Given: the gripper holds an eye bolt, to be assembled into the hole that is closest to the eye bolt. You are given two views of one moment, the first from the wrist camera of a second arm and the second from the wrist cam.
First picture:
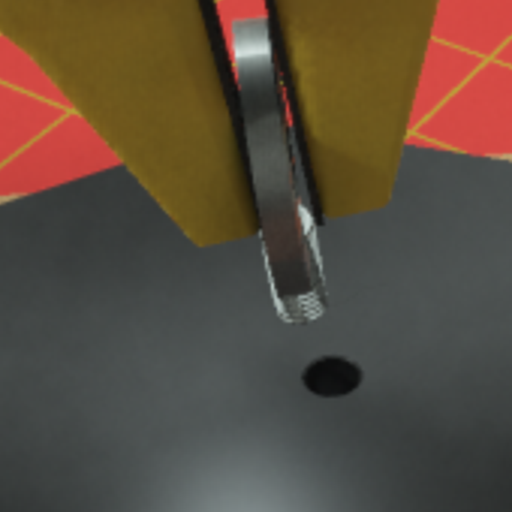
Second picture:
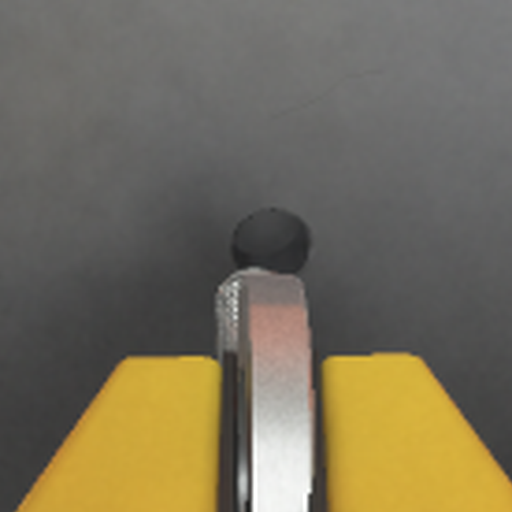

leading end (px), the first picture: [301, 305]
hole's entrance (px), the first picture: [332, 375]
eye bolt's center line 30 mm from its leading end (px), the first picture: [262, 99]
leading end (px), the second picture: [253, 298]
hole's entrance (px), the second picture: [271, 248]
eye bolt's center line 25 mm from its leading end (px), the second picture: [269, 504]
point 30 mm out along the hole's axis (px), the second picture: [325, 417]
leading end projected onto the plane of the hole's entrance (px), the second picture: [238, 245]
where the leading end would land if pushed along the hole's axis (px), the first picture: [308, 376]
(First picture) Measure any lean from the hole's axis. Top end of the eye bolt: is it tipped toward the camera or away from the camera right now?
toward
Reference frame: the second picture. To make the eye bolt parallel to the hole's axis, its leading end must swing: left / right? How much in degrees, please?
left, 5.9 deg
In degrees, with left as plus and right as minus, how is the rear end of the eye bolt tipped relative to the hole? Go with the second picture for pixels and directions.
+5.9°
